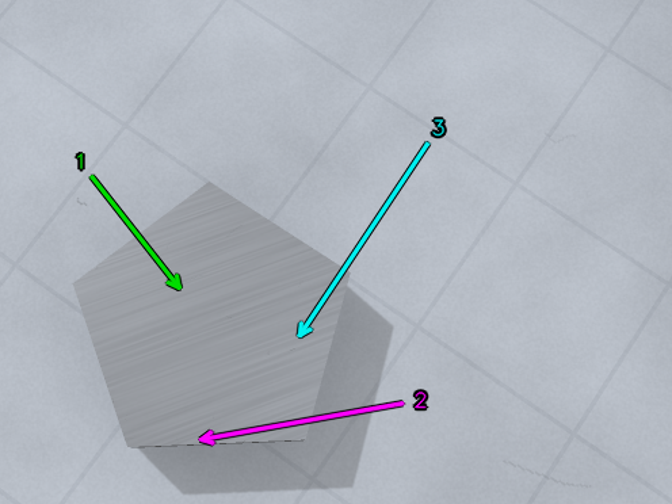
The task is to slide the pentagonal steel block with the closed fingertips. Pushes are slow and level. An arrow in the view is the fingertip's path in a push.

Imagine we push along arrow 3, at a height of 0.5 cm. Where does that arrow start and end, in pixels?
From (427, 143) to (299, 335)

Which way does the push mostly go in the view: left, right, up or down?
down

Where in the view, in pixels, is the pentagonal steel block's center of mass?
(215, 327)

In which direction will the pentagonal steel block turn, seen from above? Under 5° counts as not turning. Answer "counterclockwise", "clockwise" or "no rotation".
clockwise
